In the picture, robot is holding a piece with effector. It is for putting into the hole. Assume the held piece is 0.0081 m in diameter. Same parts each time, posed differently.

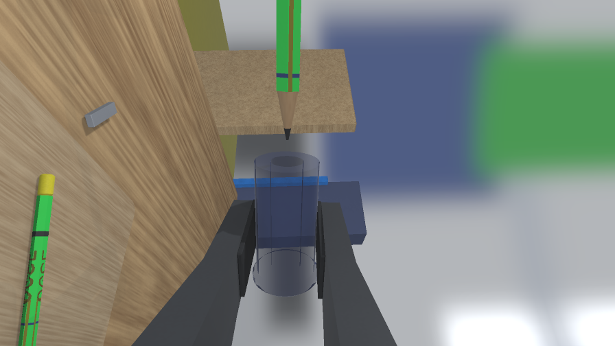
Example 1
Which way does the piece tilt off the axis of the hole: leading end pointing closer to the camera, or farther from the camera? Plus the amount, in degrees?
0 deg
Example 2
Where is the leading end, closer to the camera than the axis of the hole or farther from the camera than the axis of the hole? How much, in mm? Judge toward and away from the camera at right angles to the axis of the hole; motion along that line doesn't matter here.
0.0 mm
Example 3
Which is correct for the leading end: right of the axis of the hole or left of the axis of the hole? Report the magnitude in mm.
0.0 mm
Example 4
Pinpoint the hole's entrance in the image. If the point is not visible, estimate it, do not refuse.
(287, 161)
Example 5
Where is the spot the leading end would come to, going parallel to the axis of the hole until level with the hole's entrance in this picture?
(287, 161)
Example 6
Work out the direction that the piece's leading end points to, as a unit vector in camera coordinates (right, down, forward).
[-0.03, 0.93, 0.36]

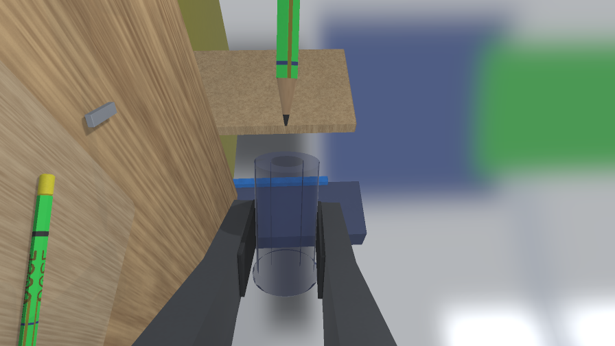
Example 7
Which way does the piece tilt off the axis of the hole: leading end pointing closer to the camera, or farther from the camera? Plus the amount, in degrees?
closer, 7 deg
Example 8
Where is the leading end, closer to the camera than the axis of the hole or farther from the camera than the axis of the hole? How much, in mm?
farther, 7.6 mm
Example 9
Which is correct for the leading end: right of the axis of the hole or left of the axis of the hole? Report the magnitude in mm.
left, 0.6 mm
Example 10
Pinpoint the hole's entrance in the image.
(287, 161)
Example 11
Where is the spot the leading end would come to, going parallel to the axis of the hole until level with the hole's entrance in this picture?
(285, 154)
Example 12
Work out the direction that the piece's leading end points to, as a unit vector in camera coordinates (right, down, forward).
[-0.04, 0.97, 0.24]

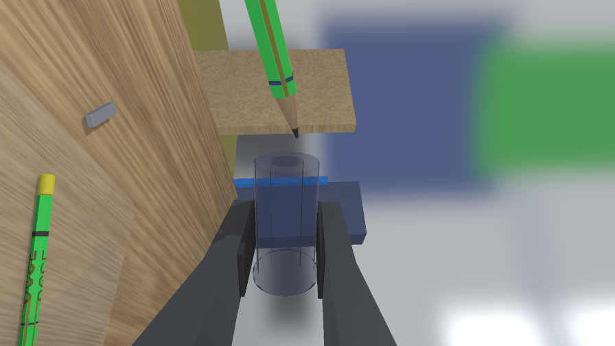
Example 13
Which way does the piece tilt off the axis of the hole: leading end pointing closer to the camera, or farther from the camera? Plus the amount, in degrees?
farther, 16 deg
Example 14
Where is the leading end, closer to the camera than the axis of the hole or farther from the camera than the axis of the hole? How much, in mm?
closer, 1.4 mm
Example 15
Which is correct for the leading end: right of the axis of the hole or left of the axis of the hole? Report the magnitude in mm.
right, 3.2 mm
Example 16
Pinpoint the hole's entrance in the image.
(287, 161)
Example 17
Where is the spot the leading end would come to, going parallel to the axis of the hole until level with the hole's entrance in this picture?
(296, 162)
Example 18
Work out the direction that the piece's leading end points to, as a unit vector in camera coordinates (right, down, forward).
[0.21, 0.78, 0.60]

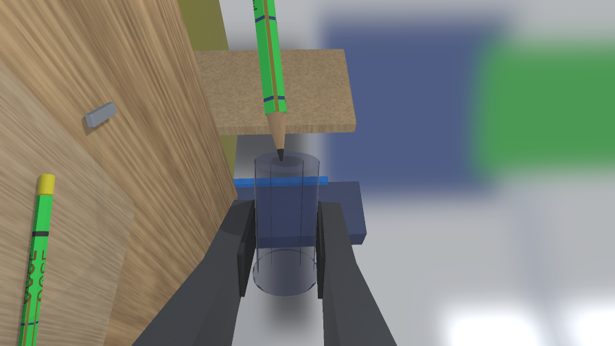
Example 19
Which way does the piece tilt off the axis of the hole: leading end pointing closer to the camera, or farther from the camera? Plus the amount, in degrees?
closer, 26 deg
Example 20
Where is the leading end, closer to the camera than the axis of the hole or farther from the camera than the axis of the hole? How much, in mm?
closer, 1.1 mm
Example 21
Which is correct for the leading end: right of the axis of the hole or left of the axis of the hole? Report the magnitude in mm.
left, 1.8 mm
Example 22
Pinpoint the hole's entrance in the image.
(287, 161)
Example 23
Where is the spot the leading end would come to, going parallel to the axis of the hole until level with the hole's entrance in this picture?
(281, 162)
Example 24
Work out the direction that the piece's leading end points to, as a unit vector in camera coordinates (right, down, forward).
[0.12, 0.99, -0.08]

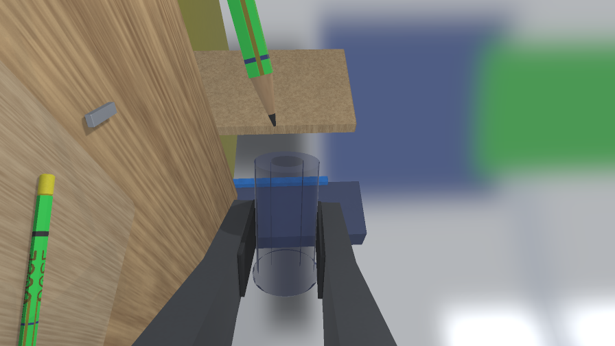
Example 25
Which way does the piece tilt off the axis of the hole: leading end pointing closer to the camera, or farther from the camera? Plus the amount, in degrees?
closer, 2 deg
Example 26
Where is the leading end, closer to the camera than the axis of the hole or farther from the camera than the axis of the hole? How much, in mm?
closer, 2.3 mm
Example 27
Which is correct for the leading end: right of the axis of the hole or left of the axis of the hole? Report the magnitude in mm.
left, 4.0 mm
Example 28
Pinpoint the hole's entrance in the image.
(287, 161)
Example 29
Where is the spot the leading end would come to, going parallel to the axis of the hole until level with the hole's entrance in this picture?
(274, 163)
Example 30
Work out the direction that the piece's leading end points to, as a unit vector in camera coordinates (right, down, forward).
[0.22, 0.91, 0.34]

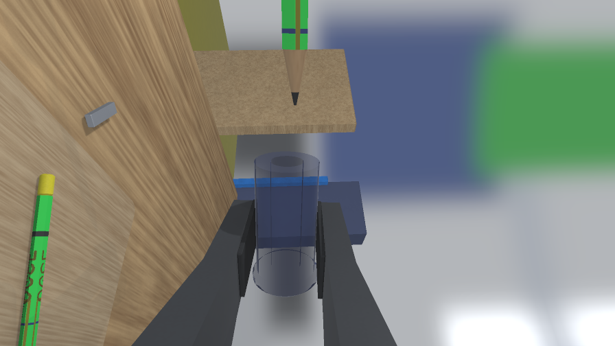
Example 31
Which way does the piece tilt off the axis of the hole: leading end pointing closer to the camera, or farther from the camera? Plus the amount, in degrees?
farther, 3 deg
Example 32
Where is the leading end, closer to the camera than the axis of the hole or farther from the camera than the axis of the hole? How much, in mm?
closer, 5.4 mm
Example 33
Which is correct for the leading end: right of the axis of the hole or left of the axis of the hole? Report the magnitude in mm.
right, 2.2 mm
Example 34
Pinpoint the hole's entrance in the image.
(287, 161)
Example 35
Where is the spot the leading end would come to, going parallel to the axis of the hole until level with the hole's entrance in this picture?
(293, 166)
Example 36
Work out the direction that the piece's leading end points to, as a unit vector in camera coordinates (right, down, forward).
[-0.01, 0.91, 0.41]

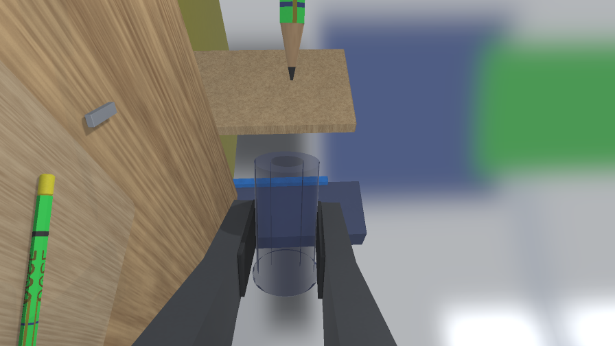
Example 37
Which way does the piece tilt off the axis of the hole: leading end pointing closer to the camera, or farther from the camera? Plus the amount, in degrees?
0 deg
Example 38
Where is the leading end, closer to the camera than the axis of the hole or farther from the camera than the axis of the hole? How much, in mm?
closer, 1.0 mm
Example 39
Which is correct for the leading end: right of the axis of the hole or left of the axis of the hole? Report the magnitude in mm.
right, 1.1 mm
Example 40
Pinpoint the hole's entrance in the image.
(287, 161)
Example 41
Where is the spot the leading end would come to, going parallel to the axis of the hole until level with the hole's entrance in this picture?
(290, 162)
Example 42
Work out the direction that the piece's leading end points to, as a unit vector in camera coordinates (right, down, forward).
[-0.03, 0.93, 0.36]
